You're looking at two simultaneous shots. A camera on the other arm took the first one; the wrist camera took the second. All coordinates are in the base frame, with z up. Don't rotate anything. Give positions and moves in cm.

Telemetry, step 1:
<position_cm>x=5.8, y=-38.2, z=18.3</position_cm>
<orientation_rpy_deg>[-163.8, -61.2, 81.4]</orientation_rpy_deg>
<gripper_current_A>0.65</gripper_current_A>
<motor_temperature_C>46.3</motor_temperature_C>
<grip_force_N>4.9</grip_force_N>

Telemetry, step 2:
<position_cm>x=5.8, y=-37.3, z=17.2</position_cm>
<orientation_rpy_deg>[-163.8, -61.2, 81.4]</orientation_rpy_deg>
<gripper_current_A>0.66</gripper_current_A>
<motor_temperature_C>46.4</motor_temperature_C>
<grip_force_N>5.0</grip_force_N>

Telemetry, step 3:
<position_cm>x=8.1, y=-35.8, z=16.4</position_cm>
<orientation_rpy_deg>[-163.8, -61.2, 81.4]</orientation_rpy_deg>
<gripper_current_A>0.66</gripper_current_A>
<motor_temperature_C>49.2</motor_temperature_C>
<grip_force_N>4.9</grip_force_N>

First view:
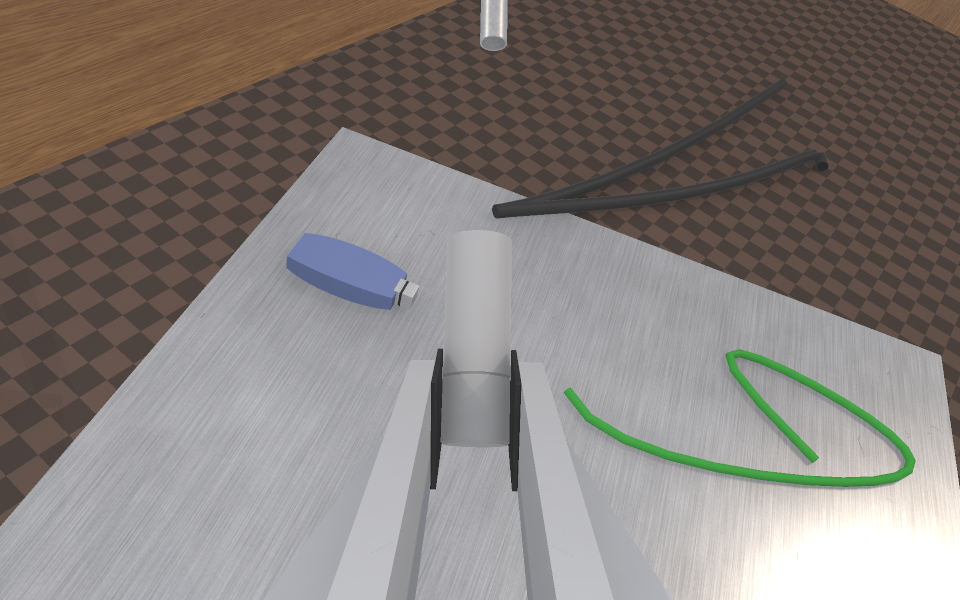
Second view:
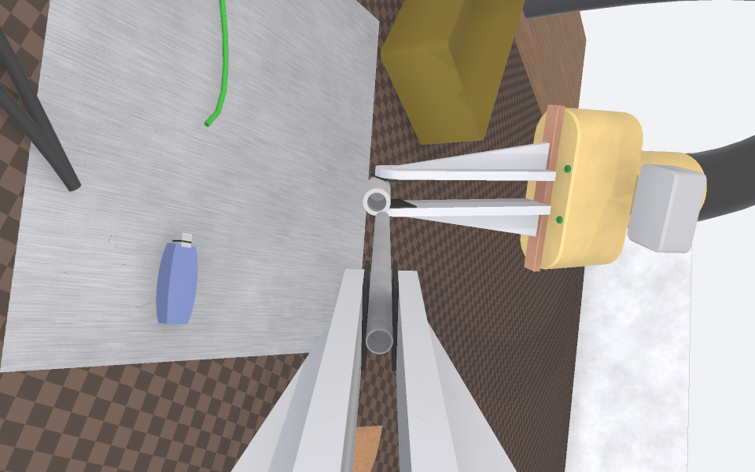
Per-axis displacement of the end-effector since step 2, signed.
x=2.3, y=1.5, z=-0.8
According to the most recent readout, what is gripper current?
0.66 A
